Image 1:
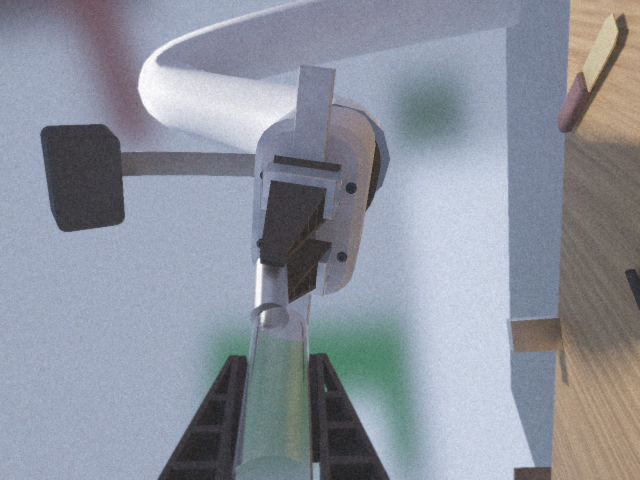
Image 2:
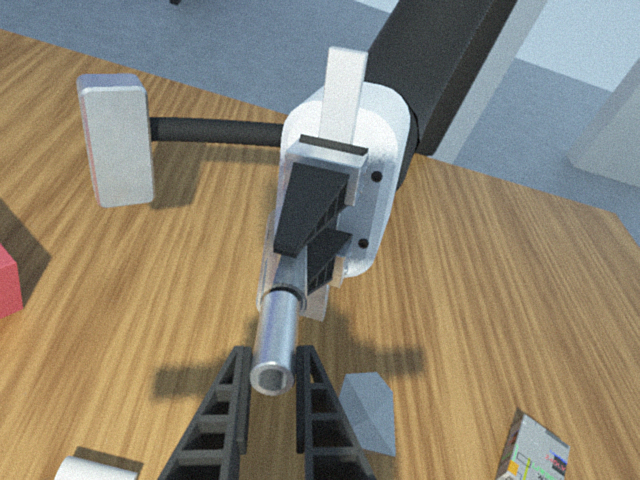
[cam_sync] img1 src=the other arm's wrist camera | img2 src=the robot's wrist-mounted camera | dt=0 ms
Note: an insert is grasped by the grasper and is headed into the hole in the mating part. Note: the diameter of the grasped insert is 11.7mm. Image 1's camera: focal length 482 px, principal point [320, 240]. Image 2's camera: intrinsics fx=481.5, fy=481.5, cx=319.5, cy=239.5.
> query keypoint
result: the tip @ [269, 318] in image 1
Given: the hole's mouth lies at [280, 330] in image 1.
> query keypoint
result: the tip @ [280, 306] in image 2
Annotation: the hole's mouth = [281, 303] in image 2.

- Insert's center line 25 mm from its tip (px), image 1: [270, 275]
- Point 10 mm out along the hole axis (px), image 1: [281, 310]
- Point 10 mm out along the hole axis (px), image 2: [280, 324]
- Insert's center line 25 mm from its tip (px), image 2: [273, 366]
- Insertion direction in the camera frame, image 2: [-0.02, -0.53, 0.85]
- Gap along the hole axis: 5.5 mm
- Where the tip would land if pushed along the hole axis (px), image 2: [281, 295]
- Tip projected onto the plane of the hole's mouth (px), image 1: [268, 329]
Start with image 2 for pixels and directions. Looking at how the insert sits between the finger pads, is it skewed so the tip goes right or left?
Right
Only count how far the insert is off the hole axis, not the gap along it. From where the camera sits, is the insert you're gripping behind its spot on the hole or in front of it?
In front
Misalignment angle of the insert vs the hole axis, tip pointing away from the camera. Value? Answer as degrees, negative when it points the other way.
1.9
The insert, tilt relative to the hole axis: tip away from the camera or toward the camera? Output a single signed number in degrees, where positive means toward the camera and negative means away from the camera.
-1.9
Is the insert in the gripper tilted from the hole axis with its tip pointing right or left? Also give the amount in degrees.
Right, 1.4°
